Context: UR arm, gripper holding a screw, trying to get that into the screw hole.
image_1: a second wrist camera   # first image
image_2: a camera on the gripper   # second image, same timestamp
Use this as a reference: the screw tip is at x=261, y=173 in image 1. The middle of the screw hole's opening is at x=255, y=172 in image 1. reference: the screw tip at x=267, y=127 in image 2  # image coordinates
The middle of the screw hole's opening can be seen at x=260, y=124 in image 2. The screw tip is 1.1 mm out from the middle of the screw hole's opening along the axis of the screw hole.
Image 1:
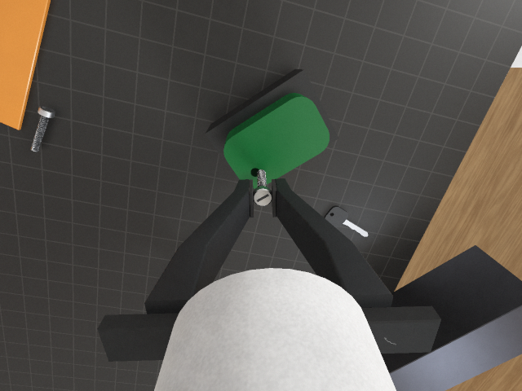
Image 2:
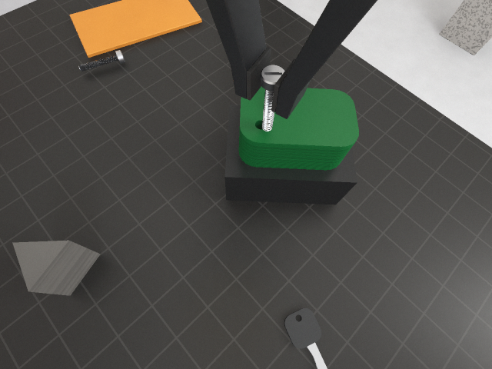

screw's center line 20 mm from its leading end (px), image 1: x=262, y=184
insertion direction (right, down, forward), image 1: [-0.05, -0.40, 0.92]
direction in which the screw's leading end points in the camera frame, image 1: [-0.02, -0.43, 0.90]
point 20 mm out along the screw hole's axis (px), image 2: x=264, y=101
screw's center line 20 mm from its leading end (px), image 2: x=269, y=104
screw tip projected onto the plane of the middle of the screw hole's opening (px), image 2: x=266, y=128
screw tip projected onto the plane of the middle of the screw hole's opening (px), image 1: x=261, y=172
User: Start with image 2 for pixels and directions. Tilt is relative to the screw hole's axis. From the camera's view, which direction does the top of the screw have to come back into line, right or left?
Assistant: Right
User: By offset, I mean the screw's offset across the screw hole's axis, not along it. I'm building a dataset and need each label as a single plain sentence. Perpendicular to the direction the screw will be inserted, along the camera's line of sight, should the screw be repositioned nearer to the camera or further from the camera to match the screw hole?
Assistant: It should be repositioned further from the camera.
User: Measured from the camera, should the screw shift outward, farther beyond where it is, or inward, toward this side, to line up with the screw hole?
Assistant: Outward
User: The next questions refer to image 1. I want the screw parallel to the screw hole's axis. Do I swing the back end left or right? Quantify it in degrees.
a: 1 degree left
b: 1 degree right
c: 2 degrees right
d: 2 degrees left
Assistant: c
